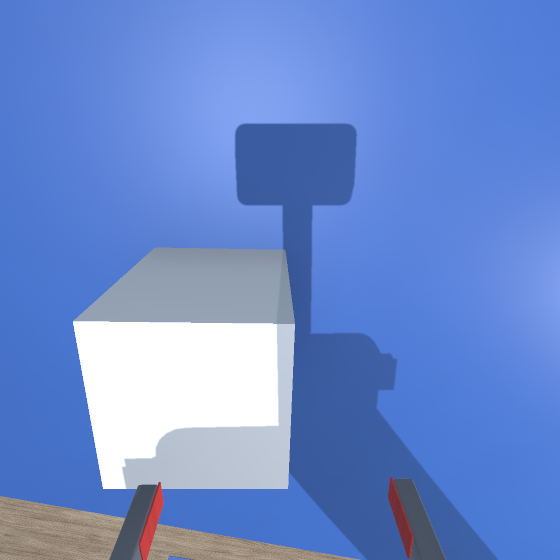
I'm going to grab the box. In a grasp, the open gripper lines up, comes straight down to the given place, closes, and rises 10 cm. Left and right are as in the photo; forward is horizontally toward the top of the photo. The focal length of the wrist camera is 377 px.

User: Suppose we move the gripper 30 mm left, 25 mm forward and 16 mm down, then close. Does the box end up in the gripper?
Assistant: Yes.

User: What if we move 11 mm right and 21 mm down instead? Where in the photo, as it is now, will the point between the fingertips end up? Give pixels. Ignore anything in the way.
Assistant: (303, 441)

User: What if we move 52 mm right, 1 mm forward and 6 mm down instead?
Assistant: (423, 470)

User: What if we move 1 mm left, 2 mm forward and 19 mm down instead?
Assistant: (272, 441)

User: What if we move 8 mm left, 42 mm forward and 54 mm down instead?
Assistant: (255, 308)
